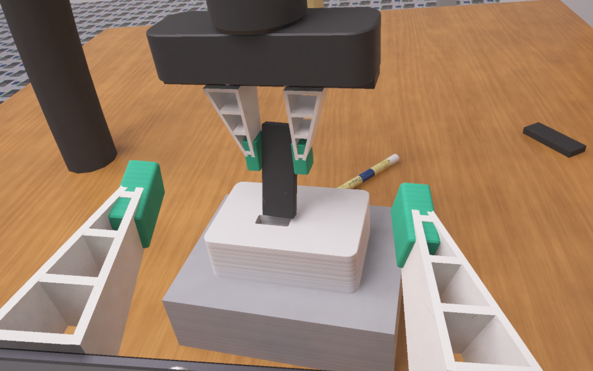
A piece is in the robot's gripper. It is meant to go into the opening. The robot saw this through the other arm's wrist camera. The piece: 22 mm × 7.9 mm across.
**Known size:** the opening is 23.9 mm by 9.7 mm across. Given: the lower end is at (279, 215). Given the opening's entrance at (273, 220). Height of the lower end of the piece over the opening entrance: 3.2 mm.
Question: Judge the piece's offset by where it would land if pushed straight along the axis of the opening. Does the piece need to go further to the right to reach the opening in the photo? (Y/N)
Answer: N
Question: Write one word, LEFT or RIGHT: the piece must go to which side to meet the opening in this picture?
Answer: LEFT
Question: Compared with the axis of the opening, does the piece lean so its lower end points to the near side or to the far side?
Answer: near side
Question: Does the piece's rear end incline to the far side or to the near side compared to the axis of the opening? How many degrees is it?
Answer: far side, 13.9 degrees
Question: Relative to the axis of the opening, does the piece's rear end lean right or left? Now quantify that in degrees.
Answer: right, 8.4 degrees
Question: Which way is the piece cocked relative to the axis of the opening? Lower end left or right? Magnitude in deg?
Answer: left, 8.4 degrees
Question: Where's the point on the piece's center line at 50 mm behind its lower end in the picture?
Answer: (279, 143)
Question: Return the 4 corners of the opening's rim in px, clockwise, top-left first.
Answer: (259, 214), (292, 217), (288, 226), (254, 223)
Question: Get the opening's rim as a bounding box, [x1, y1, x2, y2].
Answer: [254, 214, 292, 226]
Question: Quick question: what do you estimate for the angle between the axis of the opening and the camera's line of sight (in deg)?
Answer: 51.1 degrees
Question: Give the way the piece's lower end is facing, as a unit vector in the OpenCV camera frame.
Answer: [-0.02, 0.93, 0.36]
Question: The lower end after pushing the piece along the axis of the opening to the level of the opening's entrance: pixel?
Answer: (280, 218)
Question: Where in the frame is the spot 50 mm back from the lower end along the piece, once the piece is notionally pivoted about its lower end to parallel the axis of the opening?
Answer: (269, 152)
